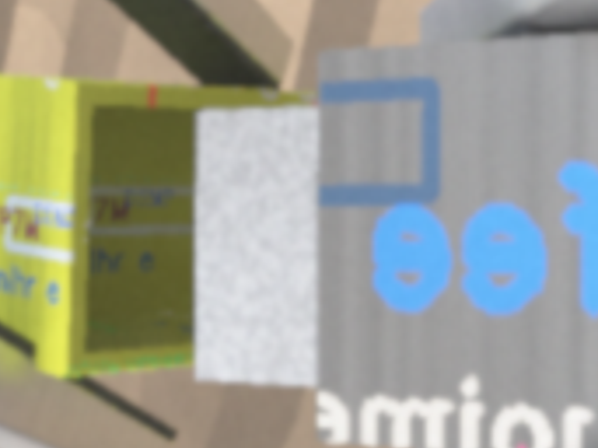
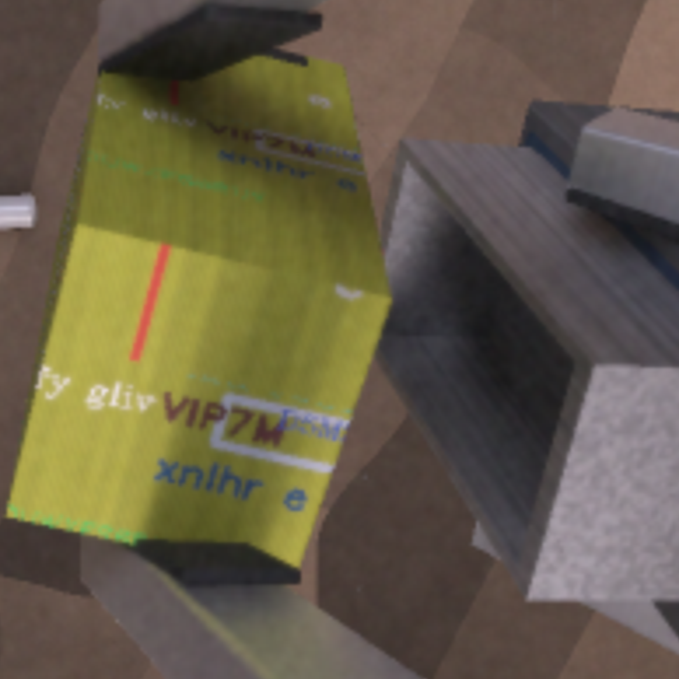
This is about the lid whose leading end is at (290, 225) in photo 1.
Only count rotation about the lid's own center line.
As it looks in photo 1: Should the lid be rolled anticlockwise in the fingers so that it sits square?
no

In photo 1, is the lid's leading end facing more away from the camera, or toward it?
toward
